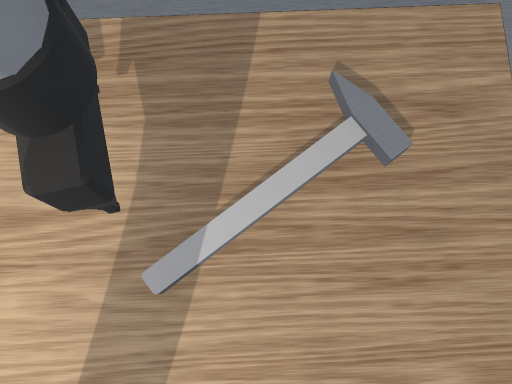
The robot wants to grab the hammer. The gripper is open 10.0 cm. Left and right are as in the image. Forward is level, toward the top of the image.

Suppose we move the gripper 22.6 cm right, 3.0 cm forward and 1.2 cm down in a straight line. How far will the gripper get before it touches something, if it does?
All the way
